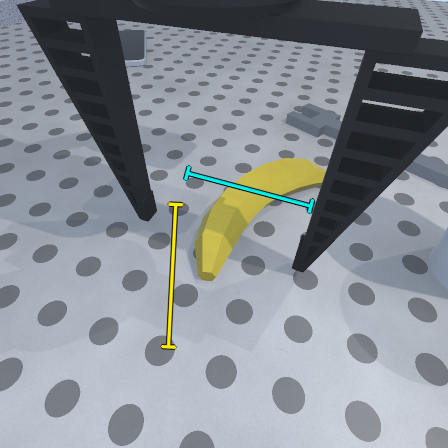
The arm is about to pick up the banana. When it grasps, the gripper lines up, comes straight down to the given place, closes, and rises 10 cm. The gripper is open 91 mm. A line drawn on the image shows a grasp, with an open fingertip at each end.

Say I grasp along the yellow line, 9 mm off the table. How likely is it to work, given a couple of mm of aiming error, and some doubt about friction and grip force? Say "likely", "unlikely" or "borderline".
unlikely

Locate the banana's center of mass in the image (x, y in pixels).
(257, 198)
